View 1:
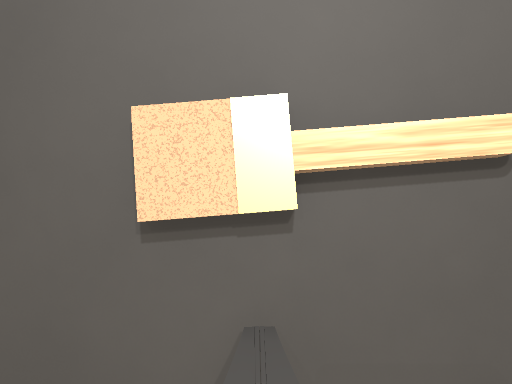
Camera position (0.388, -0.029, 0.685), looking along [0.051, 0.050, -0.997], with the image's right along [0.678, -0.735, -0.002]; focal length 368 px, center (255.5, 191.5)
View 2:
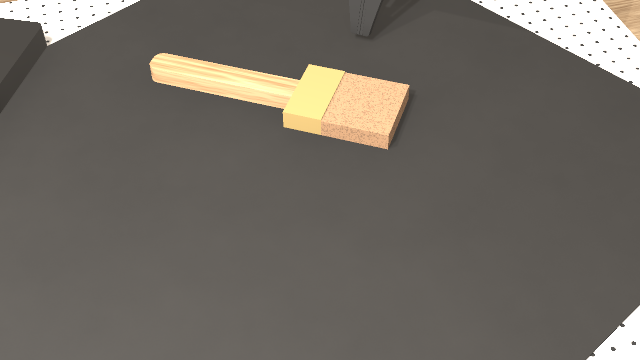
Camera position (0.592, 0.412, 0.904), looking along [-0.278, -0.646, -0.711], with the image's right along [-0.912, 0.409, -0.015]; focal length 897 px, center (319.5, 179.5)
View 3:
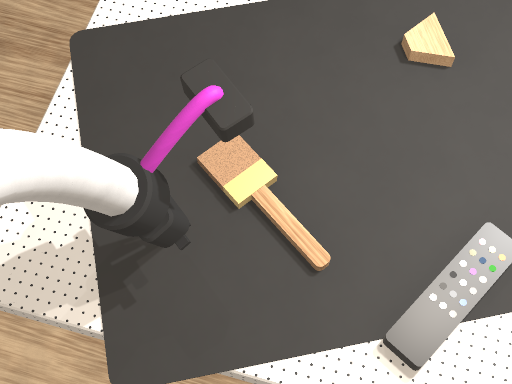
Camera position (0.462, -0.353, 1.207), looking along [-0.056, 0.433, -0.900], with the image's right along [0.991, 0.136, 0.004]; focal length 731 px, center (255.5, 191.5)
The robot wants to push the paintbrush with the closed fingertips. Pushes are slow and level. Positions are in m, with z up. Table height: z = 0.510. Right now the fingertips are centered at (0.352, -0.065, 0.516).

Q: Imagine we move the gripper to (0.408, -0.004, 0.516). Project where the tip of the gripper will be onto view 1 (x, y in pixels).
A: (245, 149)

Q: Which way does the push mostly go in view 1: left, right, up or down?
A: up

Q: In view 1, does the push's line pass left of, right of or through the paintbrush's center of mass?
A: Left of it

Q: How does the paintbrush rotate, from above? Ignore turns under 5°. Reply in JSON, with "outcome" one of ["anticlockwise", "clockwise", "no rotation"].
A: {"outcome": "clockwise"}

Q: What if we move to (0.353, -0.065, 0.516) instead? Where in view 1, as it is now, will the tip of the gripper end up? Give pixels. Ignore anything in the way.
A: (260, 329)

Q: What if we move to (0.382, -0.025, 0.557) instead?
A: (234, 222)

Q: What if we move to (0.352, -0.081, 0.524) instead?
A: (287, 363)
